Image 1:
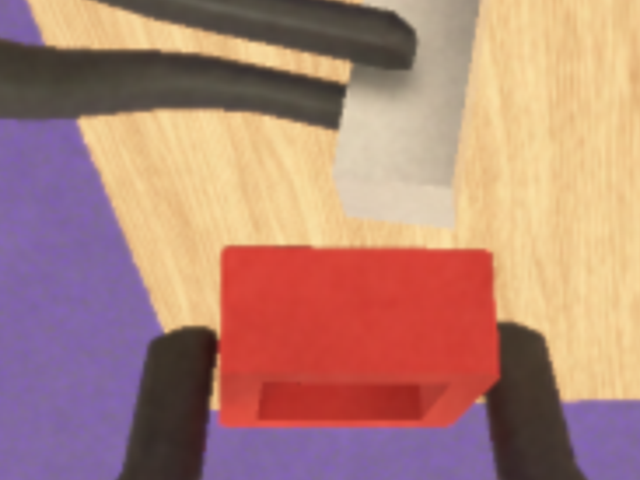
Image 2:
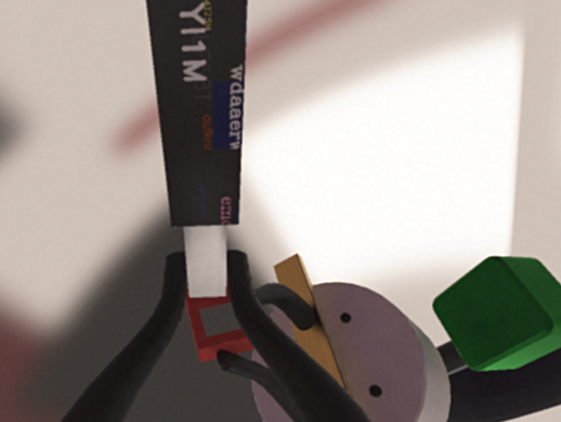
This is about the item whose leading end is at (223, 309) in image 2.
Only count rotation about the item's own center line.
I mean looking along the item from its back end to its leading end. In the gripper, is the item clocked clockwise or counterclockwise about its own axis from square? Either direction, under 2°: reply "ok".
Clockwise
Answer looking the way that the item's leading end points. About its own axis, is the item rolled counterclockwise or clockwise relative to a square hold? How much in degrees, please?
6° clockwise
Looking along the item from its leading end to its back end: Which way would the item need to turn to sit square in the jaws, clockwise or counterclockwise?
Clockwise
